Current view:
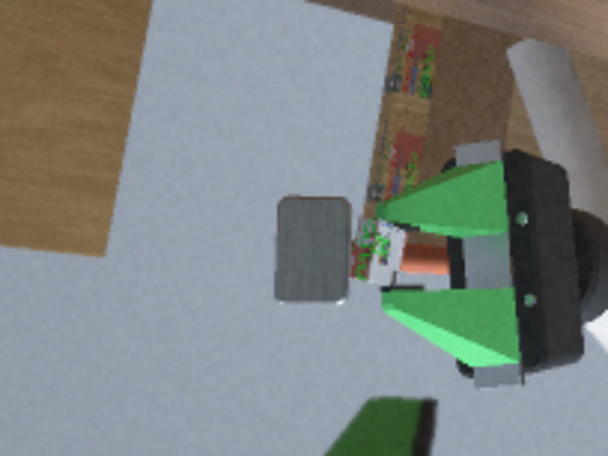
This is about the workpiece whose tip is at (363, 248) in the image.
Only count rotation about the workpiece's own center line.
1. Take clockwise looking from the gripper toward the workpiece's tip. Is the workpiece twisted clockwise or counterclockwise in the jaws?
Counterclockwise

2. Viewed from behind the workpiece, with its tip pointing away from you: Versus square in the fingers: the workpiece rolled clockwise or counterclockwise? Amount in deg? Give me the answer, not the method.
Counterclockwise, 14 degrees

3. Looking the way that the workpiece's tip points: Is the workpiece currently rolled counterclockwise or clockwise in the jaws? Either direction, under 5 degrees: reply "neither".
Counterclockwise
